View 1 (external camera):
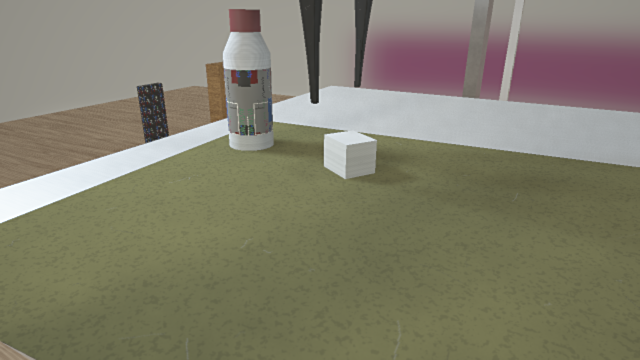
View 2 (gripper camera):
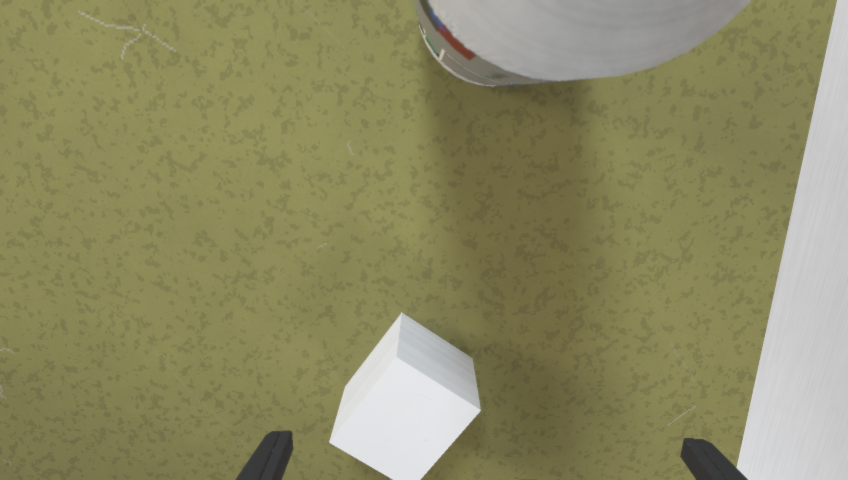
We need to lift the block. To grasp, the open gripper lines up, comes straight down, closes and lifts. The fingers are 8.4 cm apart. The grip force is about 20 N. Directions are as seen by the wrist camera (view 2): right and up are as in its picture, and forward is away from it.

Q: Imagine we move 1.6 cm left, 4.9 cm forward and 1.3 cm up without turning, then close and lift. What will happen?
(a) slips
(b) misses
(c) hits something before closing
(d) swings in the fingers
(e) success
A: a

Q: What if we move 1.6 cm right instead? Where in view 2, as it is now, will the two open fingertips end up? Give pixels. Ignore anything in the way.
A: (366, 439) and (753, 446)

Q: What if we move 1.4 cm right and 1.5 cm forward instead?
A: (365, 414) and (705, 420)

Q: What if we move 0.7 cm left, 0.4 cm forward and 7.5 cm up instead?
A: (266, 97) and (640, 102)

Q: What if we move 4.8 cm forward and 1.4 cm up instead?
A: (333, 332) and (601, 337)

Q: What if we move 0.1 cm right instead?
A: (299, 439) and (687, 446)
